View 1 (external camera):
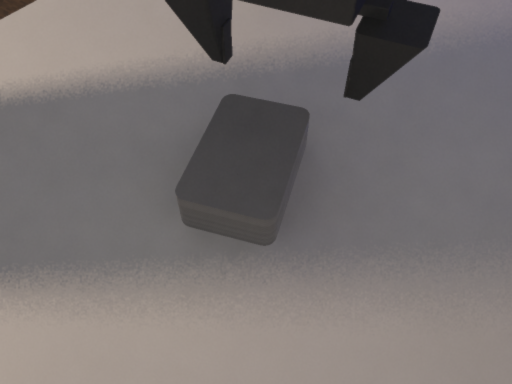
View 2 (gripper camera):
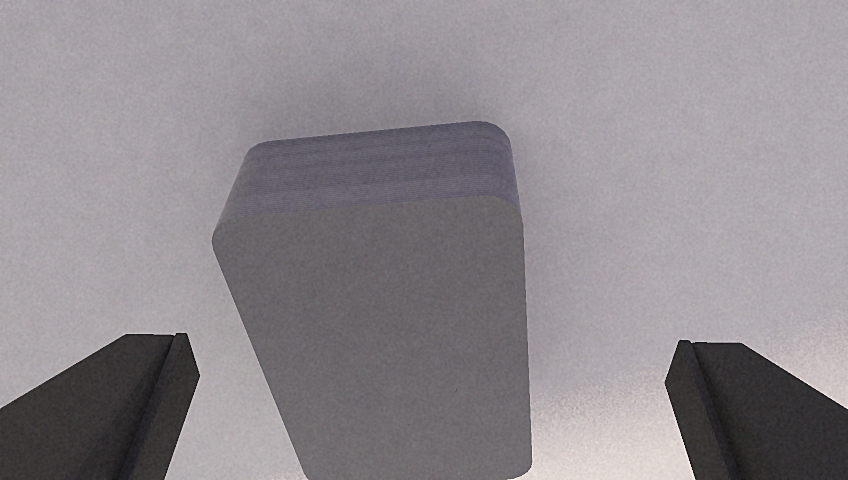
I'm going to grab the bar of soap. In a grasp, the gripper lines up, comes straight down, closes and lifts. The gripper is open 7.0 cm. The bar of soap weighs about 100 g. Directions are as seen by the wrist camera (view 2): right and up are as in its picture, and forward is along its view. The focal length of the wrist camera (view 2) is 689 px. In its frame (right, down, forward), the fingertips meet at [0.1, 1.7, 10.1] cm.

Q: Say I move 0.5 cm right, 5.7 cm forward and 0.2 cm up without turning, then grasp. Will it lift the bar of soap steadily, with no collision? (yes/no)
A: no

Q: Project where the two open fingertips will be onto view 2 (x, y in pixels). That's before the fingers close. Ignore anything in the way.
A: [296, 304] and [601, 309]

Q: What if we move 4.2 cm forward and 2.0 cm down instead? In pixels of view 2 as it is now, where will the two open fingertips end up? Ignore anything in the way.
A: [261, 414] and [598, 420]

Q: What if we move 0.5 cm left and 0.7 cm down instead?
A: [159, 400] and [635, 407]

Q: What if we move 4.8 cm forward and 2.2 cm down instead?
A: [268, 416] and [590, 422]
